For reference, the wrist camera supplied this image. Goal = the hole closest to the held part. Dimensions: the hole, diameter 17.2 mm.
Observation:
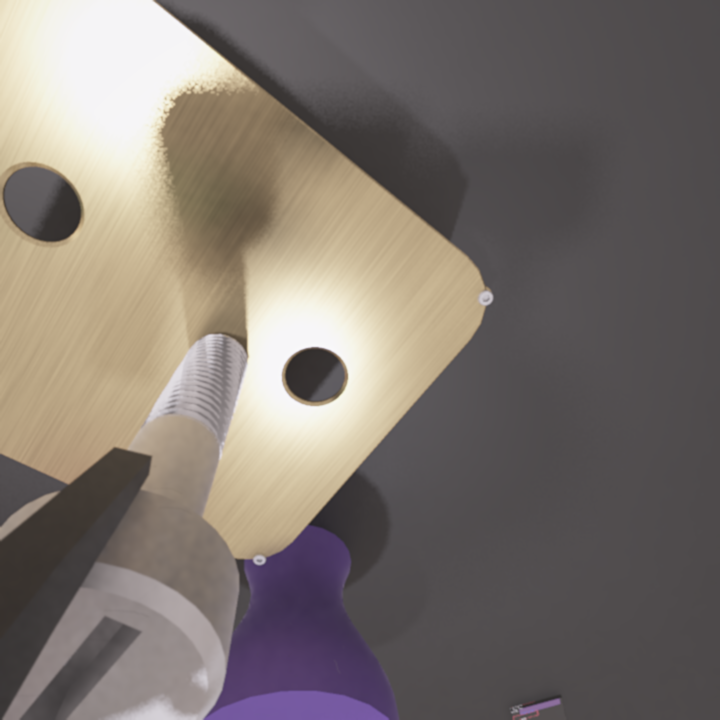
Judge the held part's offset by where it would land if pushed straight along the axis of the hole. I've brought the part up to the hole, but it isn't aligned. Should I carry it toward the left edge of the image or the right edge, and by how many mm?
The right edge, 26.6 mm

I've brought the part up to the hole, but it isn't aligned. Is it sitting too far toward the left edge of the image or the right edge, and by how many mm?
The left edge, 26.6 mm

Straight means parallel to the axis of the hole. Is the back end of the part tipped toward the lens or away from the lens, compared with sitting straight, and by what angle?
Toward the lens, 2°

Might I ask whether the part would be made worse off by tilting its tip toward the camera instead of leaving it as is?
No

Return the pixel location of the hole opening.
[315, 377]

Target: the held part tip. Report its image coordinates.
[218, 360]

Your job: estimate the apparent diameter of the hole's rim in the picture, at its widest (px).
61

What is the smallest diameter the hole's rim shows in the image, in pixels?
54

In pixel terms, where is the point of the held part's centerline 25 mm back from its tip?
[199, 402]

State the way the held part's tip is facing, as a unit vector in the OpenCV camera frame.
[-0.10, -0.38, 0.92]

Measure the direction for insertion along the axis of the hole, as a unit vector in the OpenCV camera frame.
[-0.09, -0.41, 0.91]

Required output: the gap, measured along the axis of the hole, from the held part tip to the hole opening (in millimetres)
1.9

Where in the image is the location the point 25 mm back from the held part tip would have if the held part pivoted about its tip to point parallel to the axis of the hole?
[199, 406]

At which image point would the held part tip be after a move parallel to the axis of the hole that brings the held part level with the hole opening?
[220, 357]

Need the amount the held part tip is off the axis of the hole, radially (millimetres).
26.6
